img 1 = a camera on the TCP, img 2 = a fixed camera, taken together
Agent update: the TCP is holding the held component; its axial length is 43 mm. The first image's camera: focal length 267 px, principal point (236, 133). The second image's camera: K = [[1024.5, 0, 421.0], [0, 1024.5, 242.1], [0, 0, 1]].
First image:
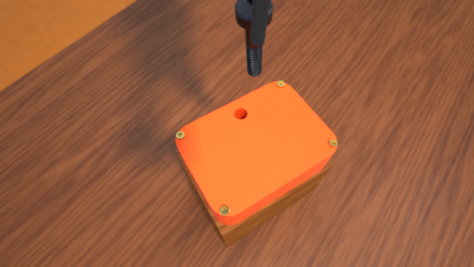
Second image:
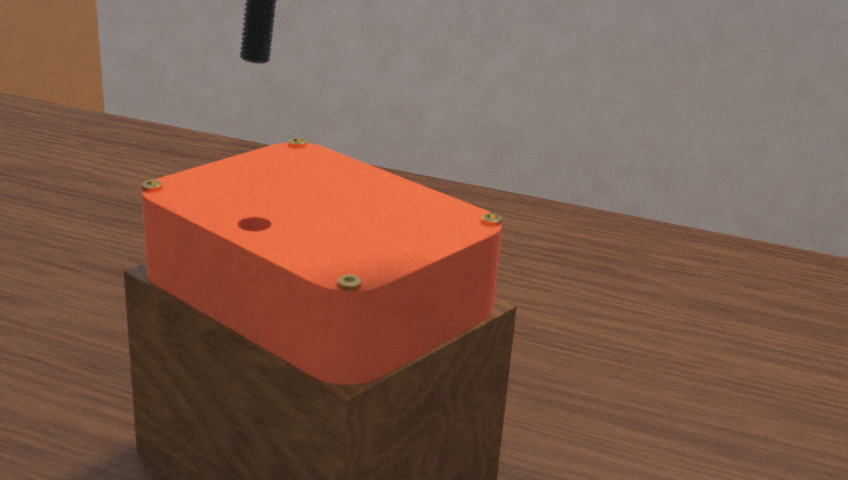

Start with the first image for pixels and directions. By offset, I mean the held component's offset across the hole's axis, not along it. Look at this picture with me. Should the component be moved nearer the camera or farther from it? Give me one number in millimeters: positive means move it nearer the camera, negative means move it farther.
-1 mm
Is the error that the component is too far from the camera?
No
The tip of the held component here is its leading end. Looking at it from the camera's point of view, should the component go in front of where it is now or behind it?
behind
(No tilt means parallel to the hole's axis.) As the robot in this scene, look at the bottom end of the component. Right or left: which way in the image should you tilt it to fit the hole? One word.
left
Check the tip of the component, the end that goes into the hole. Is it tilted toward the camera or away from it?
Away from it
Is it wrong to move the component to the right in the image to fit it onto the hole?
Yes
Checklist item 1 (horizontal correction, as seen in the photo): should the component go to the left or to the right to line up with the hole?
Left
